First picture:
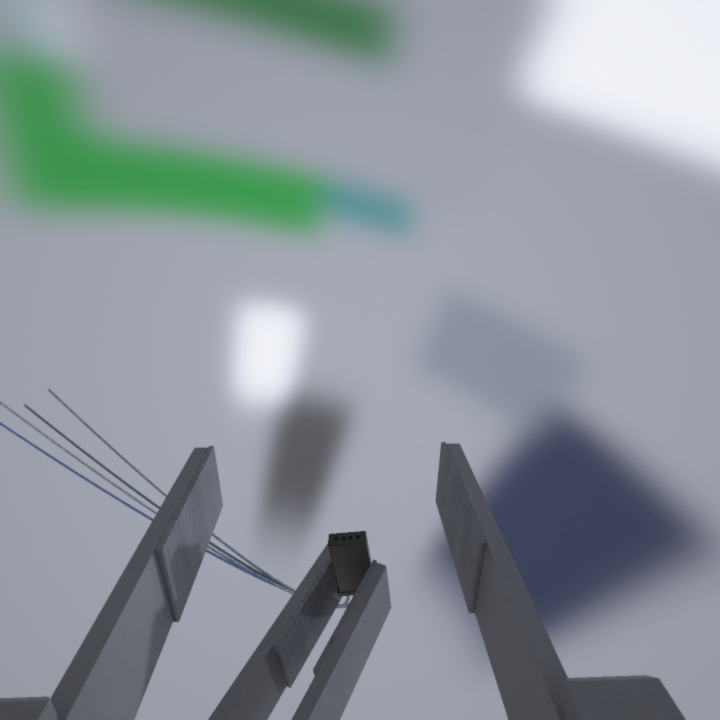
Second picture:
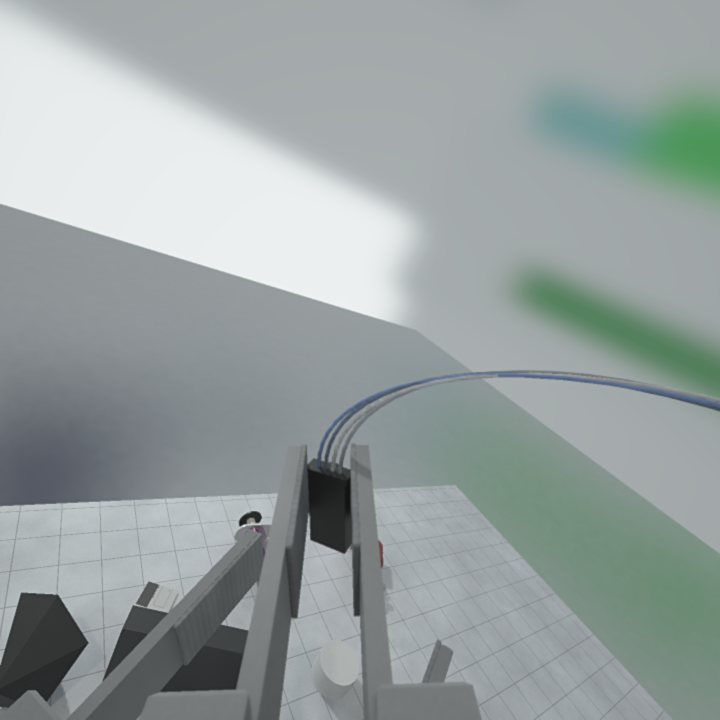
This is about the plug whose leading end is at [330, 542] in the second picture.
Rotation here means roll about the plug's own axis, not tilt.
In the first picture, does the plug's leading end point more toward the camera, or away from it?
Toward

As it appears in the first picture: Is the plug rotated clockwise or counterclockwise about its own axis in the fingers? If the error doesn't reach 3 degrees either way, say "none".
Counterclockwise

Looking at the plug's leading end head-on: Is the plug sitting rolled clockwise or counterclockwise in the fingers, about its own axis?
Counterclockwise

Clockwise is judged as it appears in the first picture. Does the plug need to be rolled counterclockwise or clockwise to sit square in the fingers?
Clockwise
